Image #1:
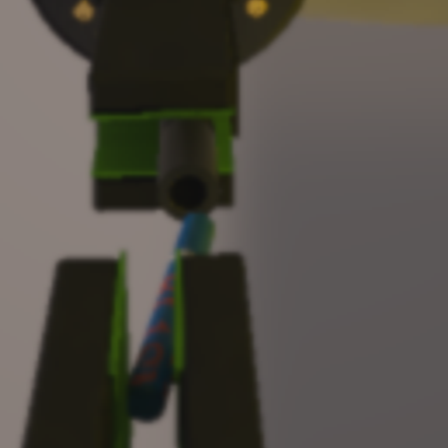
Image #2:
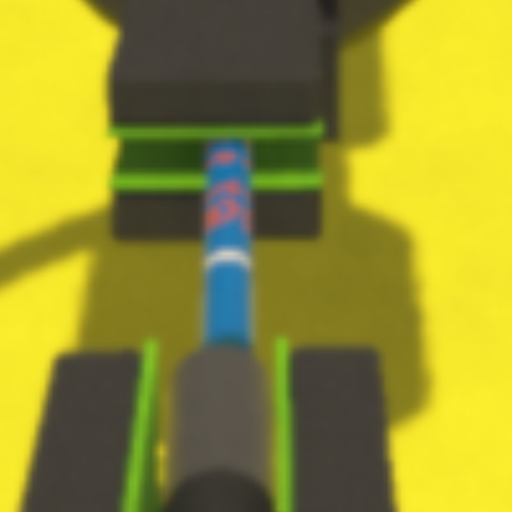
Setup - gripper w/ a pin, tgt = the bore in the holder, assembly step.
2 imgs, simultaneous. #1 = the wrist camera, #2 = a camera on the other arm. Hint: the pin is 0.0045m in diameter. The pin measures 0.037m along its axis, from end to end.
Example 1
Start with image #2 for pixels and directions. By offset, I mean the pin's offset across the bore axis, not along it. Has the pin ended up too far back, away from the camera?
Yes
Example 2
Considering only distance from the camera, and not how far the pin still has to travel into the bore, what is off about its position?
It is too far from the camera
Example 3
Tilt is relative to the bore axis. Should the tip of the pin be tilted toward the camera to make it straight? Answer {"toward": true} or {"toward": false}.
{"toward": true}
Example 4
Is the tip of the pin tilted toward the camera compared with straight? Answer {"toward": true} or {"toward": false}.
{"toward": false}
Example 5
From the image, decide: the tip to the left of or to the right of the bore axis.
Right
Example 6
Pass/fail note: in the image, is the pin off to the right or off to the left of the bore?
Off to the right
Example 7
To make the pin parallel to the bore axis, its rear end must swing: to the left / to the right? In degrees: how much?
0°
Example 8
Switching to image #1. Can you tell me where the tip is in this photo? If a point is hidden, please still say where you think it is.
(199, 226)
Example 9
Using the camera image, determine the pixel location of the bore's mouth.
(188, 193)
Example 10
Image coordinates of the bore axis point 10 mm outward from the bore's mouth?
(189, 228)
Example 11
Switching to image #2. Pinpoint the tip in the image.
(227, 351)
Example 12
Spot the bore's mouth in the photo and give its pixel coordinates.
(219, 391)
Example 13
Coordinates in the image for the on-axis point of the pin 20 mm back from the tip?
(228, 212)
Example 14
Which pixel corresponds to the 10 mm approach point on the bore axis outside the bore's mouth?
(220, 327)
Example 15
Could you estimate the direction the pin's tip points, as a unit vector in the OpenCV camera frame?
[0.04, 0.41, -0.91]
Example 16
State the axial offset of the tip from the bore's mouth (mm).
8
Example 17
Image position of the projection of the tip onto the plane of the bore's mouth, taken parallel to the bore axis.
(227, 405)
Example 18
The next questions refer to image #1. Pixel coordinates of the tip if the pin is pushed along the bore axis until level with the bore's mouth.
(198, 197)
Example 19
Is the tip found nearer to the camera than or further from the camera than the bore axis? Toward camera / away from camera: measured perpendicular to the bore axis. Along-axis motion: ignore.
Further
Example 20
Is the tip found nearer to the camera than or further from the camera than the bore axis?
Further
